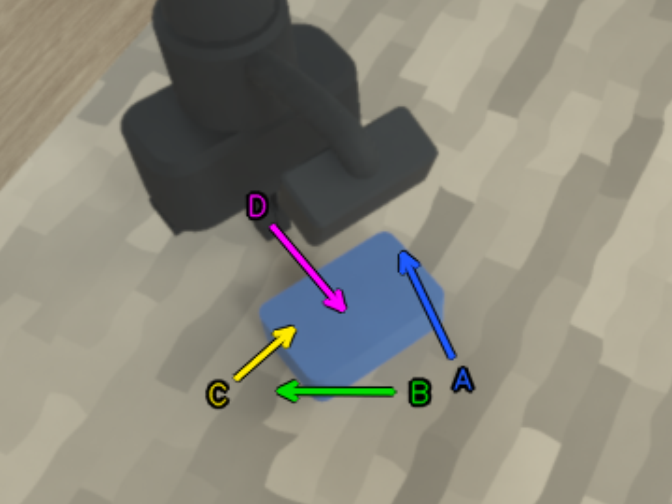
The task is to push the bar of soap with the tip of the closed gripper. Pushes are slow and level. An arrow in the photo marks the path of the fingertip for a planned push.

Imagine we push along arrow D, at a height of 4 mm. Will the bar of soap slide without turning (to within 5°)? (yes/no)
yes
